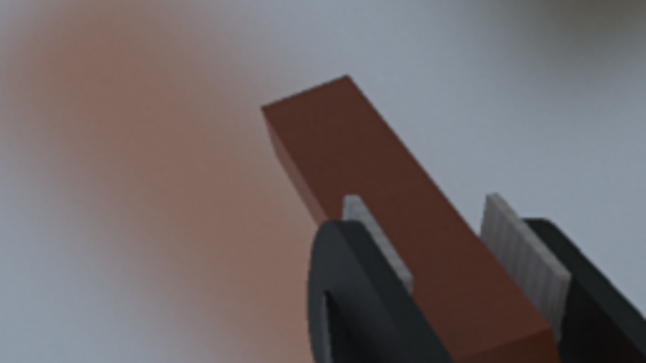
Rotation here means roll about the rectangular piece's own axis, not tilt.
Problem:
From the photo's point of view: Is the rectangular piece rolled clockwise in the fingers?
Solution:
No
